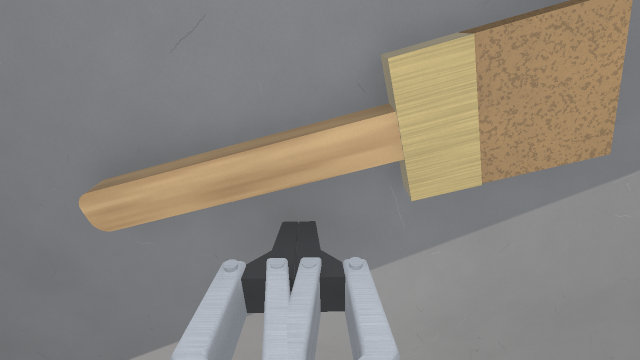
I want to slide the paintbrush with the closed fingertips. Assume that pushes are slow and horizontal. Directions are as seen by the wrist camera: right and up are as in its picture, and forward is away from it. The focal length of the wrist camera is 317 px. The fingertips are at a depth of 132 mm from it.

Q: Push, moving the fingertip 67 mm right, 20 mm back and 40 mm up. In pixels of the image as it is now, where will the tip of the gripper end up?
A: [484, 133]

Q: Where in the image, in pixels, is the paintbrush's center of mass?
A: [388, 133]

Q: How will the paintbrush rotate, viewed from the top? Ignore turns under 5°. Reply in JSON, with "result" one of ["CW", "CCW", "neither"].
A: {"result": "CCW"}

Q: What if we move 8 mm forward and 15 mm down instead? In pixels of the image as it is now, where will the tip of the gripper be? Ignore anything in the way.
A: [300, 266]

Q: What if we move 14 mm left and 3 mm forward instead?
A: [267, 235]

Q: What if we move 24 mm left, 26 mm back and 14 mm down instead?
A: [222, 294]

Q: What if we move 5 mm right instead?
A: [312, 236]
